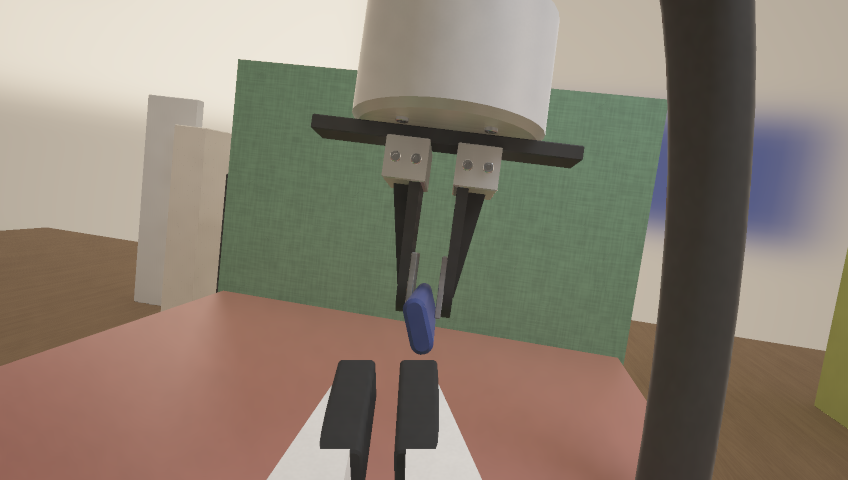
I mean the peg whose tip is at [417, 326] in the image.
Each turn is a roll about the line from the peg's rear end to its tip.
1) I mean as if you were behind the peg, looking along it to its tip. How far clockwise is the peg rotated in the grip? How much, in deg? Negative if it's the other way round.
20

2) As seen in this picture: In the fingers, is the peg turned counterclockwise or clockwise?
Counterclockwise

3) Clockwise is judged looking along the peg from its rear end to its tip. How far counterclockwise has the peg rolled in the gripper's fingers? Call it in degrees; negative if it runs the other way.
-20

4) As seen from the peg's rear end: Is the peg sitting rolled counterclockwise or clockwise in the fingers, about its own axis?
Clockwise
